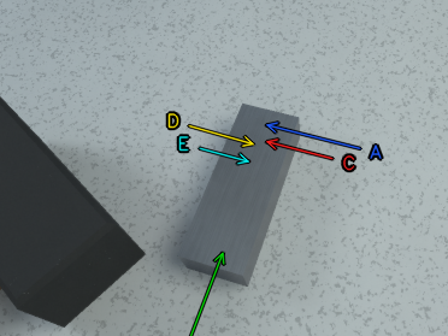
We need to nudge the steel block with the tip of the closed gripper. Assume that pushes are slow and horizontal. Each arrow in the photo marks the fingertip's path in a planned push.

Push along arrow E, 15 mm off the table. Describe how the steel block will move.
It slides, and turns clockwise by about 25° (seen from above).
